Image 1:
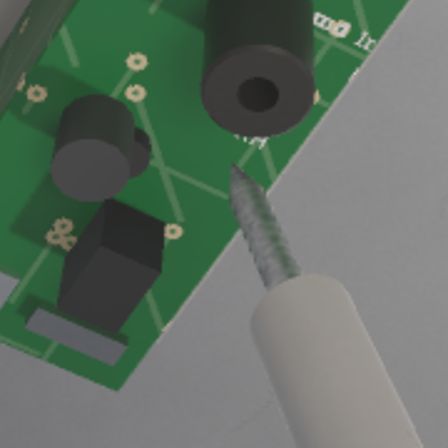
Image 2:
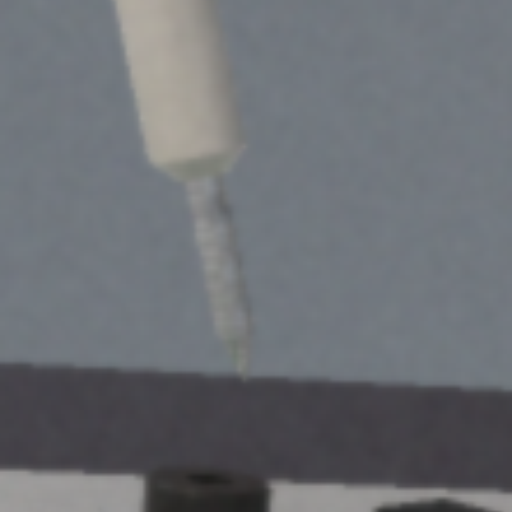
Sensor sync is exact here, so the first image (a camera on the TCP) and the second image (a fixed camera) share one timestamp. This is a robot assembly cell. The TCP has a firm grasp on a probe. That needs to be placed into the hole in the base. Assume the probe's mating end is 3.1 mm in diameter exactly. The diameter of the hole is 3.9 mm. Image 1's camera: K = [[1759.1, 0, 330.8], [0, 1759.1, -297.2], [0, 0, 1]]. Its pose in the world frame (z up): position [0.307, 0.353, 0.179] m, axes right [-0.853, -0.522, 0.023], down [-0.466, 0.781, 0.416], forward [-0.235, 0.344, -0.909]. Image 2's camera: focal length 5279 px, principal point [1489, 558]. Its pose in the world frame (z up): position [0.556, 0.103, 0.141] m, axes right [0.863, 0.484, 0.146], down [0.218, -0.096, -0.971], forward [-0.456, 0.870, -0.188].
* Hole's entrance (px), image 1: [257, 94]
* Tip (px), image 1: [232, 165]
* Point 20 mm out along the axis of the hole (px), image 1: [254, 247]
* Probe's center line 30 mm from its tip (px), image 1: [344, 415]
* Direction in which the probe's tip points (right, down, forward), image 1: [-0.32, -0.37, 0.87]
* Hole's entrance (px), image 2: [209, 479]
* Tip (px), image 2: [246, 379]
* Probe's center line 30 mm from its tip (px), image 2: [172, 29]
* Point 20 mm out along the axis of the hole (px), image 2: [233, 246]
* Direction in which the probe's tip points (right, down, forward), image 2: [0.15, 0.96, 0.23]
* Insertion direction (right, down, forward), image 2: [-0.15, 0.97, 0.19]
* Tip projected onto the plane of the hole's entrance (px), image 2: [235, 481]
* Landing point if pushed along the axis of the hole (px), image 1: [235, 102]

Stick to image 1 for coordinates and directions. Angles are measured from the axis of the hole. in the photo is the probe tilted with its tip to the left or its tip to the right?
left

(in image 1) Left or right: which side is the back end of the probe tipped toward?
Right

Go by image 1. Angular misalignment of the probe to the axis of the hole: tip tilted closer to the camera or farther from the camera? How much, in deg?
Farther, 3°

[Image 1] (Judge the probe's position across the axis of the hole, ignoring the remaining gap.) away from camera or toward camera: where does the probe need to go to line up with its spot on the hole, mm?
toward camera, 0.9 mm

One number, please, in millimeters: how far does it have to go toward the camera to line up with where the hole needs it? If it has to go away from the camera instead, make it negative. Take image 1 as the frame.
+0.9 mm
